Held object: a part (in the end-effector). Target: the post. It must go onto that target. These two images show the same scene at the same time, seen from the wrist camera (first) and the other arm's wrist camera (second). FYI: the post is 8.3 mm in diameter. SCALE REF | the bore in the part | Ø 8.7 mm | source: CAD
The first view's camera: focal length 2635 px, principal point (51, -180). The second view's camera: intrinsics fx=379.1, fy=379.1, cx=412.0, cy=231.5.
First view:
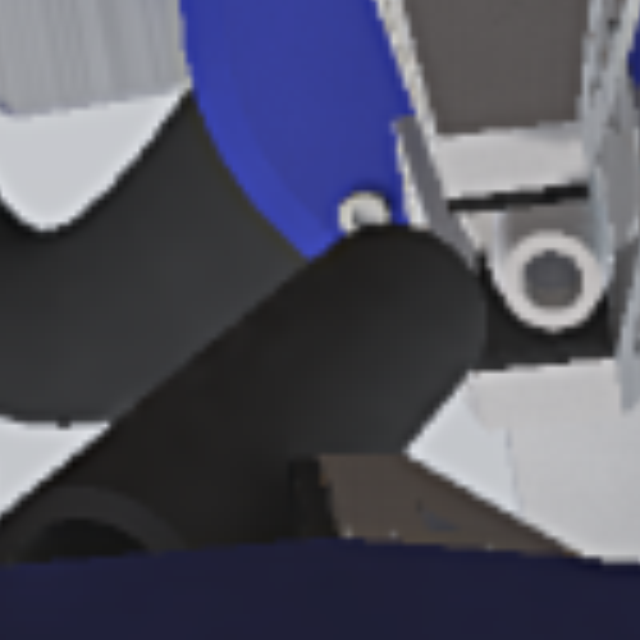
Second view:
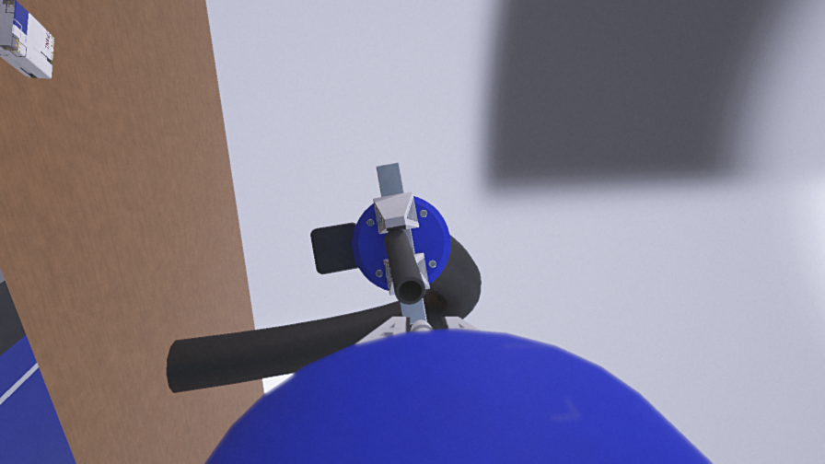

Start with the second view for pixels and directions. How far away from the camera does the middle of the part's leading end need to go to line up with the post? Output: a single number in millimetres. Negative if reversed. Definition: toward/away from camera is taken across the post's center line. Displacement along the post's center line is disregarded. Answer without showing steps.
+9.6
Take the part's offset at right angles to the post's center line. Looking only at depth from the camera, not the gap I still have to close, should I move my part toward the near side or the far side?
Toward the far side.
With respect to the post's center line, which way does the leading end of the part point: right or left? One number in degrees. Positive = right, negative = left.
+1
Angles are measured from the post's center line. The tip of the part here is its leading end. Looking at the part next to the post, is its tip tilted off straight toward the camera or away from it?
Its tip is tilted off away from the camera.
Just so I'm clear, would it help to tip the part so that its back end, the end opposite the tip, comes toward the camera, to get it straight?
No
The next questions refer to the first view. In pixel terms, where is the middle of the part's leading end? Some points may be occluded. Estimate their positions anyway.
(396, 313)
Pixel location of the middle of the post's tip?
(551, 280)
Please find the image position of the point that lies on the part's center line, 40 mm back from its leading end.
(194, 513)
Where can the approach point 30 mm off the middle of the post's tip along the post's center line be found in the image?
(554, 430)
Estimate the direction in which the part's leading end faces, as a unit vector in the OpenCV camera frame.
[0.36, -0.07, 0.93]
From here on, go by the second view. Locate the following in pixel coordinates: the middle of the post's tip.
(420, 329)
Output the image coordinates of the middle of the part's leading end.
(410, 291)
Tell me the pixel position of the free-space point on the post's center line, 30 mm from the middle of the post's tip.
(413, 299)
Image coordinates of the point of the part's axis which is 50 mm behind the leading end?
(396, 242)
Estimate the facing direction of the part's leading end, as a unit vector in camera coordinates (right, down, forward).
[0.14, 0.33, -0.93]
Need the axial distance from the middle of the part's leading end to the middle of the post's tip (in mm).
12.8 mm
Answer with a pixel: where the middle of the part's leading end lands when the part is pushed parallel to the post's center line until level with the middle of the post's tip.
(412, 302)
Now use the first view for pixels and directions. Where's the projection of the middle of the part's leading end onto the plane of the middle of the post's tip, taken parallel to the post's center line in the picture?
(406, 258)
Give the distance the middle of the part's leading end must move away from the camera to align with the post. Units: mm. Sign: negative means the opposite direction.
+0.5
